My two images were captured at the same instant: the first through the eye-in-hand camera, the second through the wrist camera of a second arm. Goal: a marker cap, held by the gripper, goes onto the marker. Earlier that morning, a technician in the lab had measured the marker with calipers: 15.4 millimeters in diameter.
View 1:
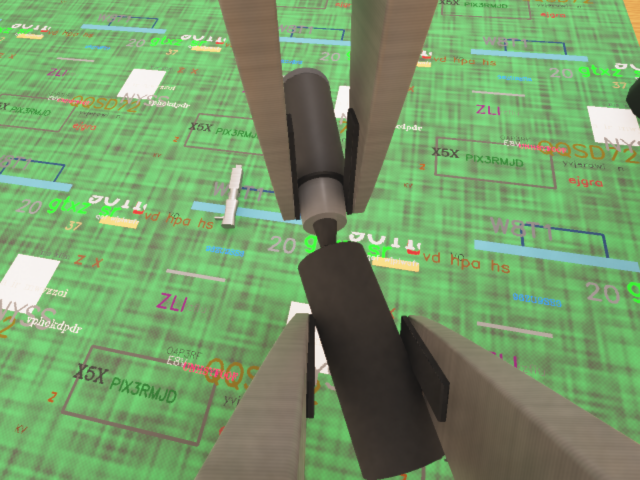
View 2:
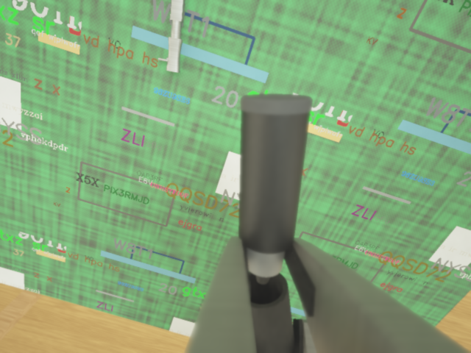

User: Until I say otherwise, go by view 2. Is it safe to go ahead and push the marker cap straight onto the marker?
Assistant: Not yet. Tilt the marker cap's back end 10° left and 2° to the near side, pivoting on its leading end. Then guide it straight on.
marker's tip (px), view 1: (328, 247)
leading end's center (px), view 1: (330, 258)
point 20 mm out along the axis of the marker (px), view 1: (338, 313)
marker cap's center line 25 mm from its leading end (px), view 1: (360, 341)
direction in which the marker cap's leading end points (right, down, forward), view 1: [-0.29, -0.86, 0.42]
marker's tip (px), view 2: (262, 279)
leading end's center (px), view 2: (262, 286)
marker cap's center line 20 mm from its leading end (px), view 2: (268, 320)
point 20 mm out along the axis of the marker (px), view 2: (259, 315)
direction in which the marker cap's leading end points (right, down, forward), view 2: [-0.18, -0.90, -0.40]
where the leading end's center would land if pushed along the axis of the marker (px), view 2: (262, 279)
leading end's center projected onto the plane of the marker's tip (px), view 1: (328, 247)
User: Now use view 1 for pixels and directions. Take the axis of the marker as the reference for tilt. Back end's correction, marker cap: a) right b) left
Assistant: b
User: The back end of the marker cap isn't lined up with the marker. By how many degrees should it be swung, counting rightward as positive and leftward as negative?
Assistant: -10°
